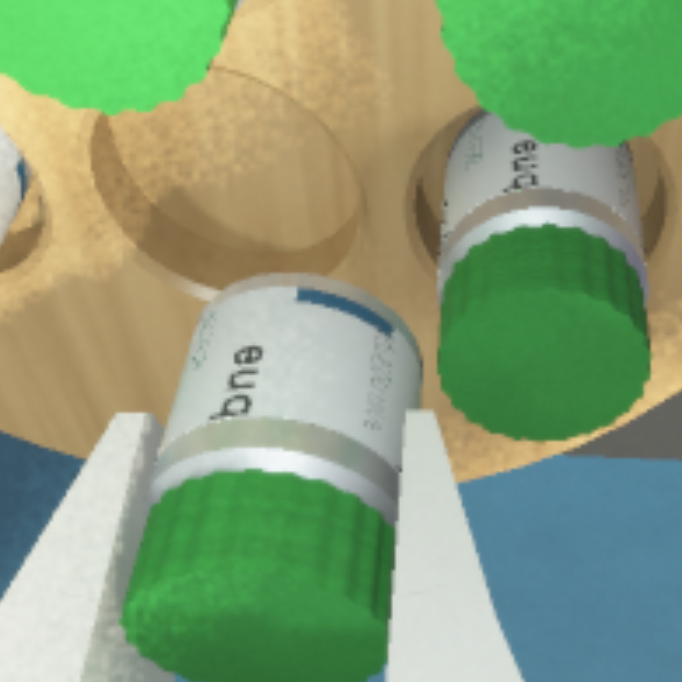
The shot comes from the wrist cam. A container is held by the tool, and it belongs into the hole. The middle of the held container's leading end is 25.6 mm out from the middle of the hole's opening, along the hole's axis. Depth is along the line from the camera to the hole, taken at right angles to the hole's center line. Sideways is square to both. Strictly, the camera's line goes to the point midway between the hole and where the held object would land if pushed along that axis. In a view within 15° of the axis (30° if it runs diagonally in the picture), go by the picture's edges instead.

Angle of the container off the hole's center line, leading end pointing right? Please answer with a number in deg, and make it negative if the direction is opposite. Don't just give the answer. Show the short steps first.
Leading end at (313, 350)
30 mm back along its center line: (278, 540)
If it were straight, that would be at (278, 540)
The difference has a component of 0.0 px left
At about 9.3 px/mm, that's 0.0 / 9.3 = 0.0 mm
Its back end leans asin(0.0 / 30) = 0° that way
Answer: 0
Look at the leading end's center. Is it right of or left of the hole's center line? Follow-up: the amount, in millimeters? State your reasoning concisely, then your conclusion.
Leading end at (313, 350), hole at (226, 201)
Gap along the axis ≈ 25.6 mm
Pushed straight in, it lands at (336, 226)
Its miss has a component of 112.5 px right
Scale that way ≈ 7.38 px/mm
Offset = 112.5 / 7.38 = 15.2 mm
Answer: 15.2 mm right
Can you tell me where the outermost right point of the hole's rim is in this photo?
(354, 242)
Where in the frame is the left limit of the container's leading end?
(215, 322)
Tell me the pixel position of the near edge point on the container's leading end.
(335, 281)
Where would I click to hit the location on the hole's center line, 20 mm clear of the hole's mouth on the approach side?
(198, 295)
